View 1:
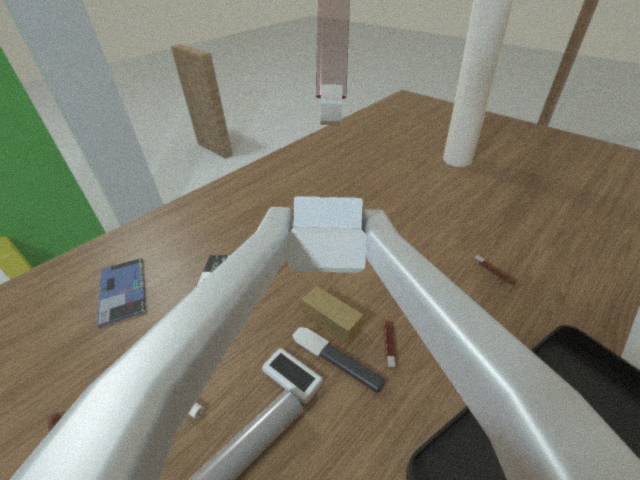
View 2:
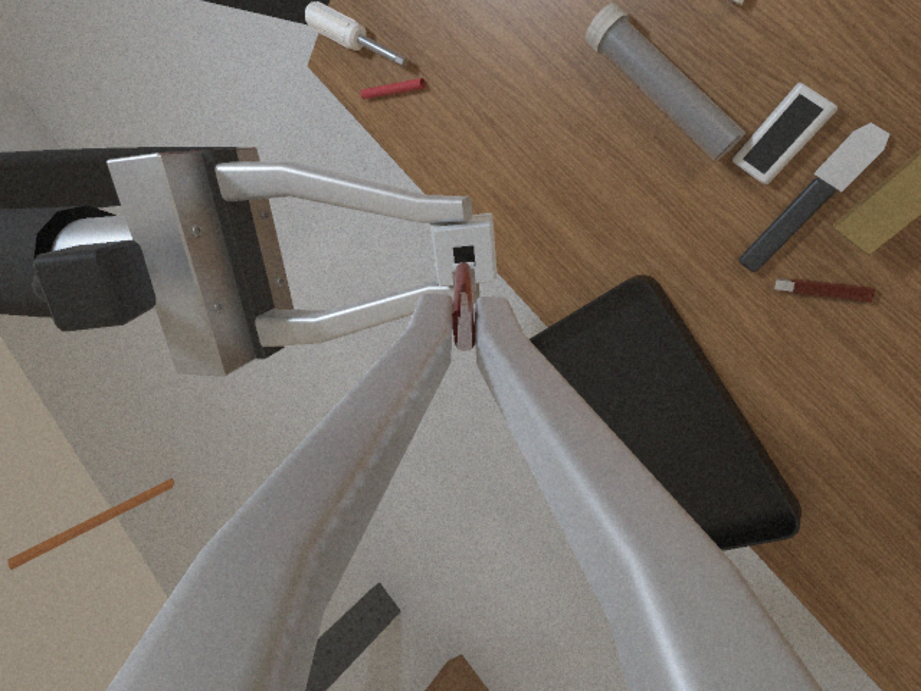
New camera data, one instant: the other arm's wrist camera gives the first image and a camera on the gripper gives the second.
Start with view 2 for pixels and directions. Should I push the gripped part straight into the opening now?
Yes. It's lined up and straight, so push it straight in.

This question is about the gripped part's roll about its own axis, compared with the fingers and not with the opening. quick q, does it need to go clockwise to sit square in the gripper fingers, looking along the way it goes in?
yes
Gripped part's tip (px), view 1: [330, 123]
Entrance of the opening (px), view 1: [327, 197]
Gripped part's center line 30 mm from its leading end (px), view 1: [333, 27]
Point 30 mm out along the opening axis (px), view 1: [329, 106]
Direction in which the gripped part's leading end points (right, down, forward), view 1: [-0.03, 0.99, 0.13]
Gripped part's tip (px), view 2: [464, 272]
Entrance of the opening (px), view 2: [464, 256]
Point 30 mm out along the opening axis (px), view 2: [464, 275]
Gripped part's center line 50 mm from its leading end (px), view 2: [463, 320]
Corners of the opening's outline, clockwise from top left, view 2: [452, 247], [473, 245], [475, 266], [454, 268]
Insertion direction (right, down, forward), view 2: [0.01, -0.36, 0.93]
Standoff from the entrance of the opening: 2.47 cm
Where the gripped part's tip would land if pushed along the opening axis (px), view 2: [464, 257]
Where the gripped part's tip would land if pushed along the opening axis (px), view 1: [328, 197]
